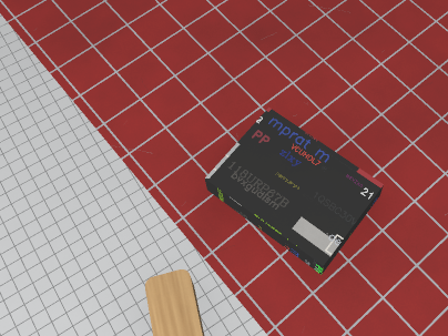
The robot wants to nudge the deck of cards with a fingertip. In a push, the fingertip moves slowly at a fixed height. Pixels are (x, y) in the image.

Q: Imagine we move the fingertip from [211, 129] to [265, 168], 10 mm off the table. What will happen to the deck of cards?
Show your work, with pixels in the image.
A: In the image, it goes mostly right.
The center of mass is at [294, 187].
The push's line passes through the center of mass.
Pushing right, through the center of mass, slides it with almost no turn.
Answer: It slides along with almost no turn.
